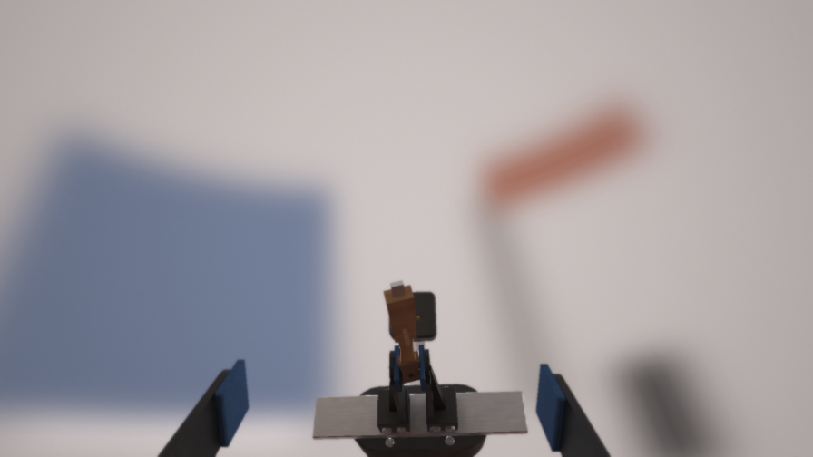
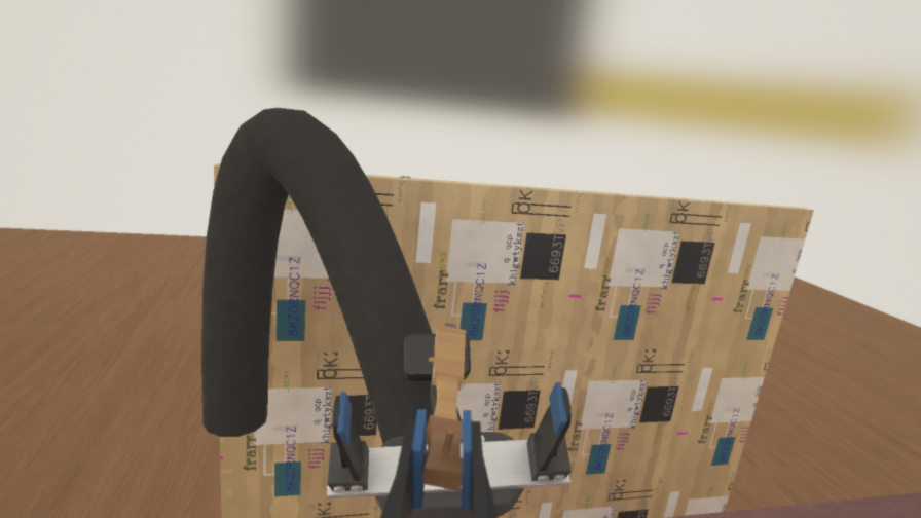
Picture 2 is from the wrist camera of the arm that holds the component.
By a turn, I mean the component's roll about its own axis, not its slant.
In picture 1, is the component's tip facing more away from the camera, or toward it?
Toward
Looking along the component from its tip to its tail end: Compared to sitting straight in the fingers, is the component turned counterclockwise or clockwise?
Counterclockwise
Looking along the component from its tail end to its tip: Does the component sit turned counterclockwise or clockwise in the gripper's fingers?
Clockwise
